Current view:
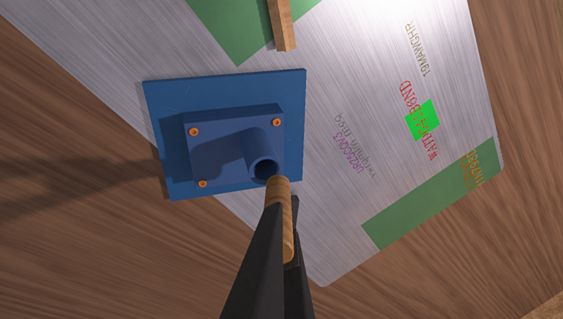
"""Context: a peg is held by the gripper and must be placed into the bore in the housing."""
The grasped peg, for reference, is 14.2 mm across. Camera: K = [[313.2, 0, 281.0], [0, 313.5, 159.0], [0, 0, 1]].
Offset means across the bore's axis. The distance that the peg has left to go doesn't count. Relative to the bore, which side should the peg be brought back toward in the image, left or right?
Left
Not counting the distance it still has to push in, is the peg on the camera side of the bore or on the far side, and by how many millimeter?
On the far side, 11.4 mm.
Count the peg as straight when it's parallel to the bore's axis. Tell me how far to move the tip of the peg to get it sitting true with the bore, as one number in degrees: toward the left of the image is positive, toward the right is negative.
11°
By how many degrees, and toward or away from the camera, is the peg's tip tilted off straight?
15 degrees, away from the camera.
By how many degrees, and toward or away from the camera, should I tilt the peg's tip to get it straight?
15 degrees, toward the camera.
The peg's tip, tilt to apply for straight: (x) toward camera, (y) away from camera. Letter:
x
